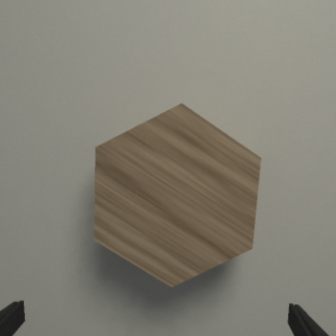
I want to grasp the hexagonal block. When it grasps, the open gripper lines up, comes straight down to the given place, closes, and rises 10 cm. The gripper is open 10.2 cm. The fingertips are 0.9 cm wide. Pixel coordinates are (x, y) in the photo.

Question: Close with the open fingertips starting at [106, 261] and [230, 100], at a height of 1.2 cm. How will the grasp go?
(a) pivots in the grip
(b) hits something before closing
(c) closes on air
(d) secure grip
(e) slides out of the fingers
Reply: d
